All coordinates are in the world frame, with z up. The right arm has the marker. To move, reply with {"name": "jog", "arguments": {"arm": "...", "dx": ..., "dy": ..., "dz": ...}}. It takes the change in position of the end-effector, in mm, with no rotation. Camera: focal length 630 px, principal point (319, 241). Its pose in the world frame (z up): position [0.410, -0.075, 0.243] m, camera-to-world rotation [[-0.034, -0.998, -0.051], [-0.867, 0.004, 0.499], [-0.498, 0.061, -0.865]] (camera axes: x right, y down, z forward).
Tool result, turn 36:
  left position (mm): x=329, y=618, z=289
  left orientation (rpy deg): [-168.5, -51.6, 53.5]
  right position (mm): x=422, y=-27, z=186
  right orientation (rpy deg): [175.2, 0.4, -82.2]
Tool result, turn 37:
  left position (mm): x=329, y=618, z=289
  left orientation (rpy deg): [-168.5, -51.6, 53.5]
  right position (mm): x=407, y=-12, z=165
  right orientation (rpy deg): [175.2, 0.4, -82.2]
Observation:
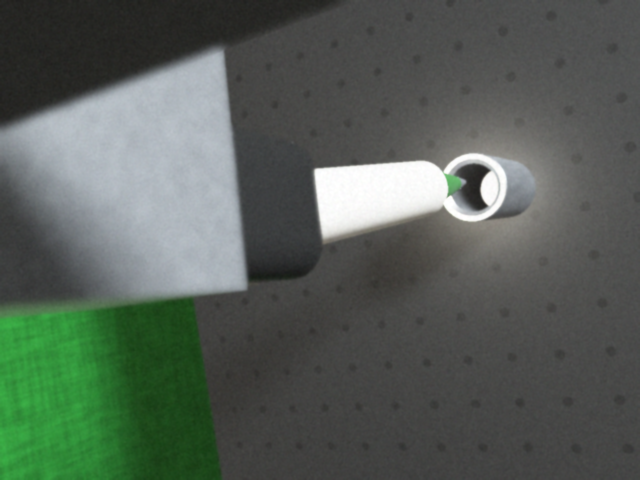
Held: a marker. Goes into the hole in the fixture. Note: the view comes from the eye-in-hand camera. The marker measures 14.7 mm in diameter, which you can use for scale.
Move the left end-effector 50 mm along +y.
{"name": "jog", "arguments": {"arm": "left", "dx": 0, "dy": 50, "dz": 0}}
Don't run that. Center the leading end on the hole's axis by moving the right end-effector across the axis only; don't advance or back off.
{"name": "jog", "arguments": {"arm": "right", "dx": -2, "dy": 0, "dz": 0}}
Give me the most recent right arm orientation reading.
[175.2, 0.4, -82.2]
